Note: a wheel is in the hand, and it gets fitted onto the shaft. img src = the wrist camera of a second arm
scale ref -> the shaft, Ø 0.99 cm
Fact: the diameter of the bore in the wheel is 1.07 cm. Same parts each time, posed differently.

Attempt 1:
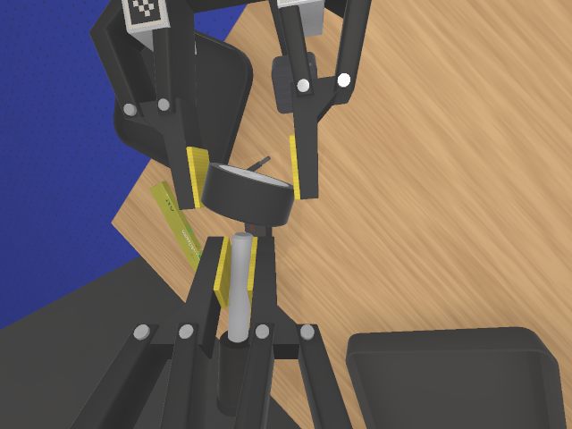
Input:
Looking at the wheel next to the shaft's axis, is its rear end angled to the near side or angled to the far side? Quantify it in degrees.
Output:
3.6° to the near side
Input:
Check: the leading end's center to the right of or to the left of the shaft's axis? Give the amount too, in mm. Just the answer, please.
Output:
0.4 mm right
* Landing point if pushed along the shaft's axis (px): (244, 233)
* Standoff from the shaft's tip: 10.4 mm

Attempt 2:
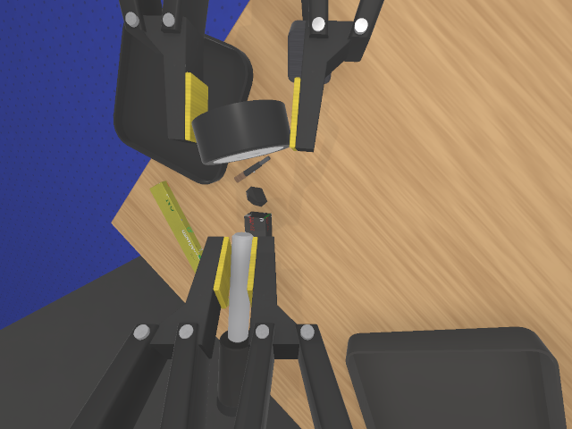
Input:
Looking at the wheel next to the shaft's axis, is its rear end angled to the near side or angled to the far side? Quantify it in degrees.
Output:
3.0° to the far side
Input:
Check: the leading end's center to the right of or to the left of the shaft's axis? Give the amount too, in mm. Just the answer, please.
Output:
0.8 mm right
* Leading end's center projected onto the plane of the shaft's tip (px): (244, 233)
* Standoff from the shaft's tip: 35.5 mm
